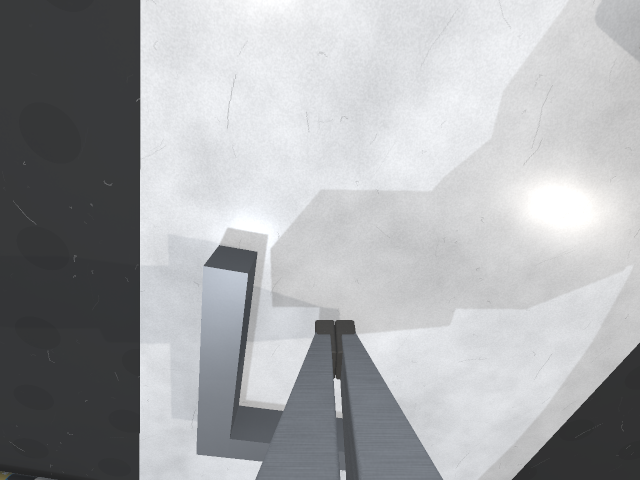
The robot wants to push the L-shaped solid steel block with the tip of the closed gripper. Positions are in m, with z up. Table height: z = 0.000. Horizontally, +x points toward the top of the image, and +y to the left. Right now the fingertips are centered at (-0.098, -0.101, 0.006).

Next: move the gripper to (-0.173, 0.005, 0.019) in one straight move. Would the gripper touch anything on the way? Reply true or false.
true

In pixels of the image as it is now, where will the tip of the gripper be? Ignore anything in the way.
(147, 453)
